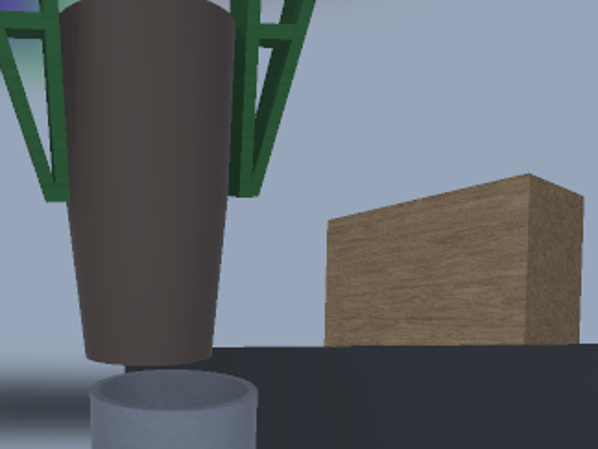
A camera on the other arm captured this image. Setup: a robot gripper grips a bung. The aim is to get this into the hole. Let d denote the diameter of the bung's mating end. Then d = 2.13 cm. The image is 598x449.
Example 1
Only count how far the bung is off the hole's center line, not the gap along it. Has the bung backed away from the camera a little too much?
No
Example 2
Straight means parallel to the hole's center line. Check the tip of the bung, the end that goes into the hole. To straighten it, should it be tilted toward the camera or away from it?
Away from it
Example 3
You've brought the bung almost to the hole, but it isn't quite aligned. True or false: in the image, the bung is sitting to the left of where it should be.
True
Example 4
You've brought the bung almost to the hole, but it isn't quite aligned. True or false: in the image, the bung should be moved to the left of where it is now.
False
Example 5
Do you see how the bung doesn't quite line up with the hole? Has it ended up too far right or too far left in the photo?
It's ended up too far left.
